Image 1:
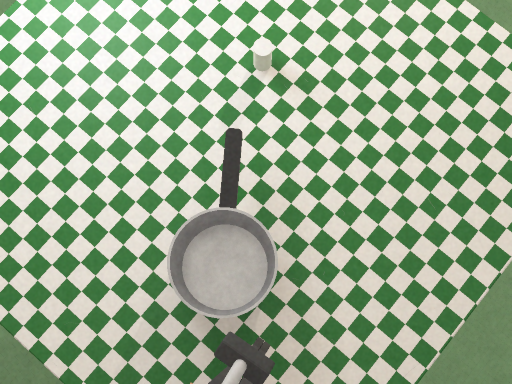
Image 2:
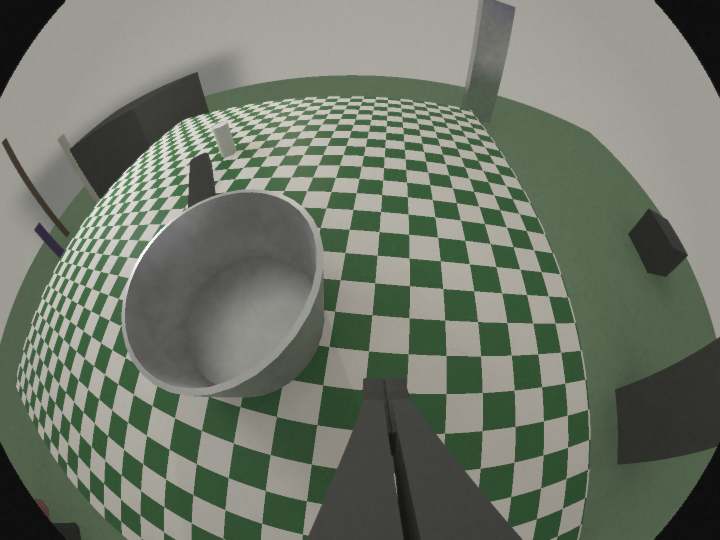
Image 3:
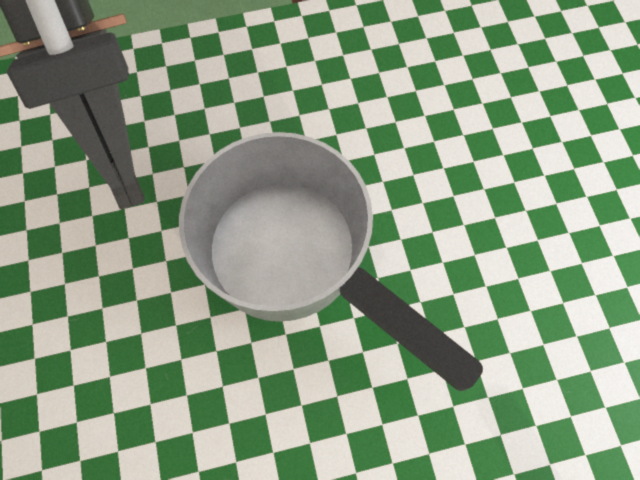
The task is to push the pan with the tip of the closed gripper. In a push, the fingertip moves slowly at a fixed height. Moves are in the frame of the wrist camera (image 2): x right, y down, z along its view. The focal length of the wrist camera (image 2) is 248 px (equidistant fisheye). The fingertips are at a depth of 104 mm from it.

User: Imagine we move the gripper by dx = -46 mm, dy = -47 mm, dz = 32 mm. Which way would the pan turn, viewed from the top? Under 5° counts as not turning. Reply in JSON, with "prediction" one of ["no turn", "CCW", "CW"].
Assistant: {"prediction": "CCW"}

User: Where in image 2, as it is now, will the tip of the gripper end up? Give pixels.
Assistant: (297, 283)

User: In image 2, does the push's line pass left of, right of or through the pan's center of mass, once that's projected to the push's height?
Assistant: Right of it

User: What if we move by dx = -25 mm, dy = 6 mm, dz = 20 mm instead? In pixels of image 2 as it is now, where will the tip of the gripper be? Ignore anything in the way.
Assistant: (333, 382)

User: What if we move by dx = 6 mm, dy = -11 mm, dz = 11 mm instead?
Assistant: (393, 359)

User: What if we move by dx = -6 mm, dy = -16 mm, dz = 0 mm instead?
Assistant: (370, 358)

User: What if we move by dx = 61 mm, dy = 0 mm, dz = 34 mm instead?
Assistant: (474, 356)
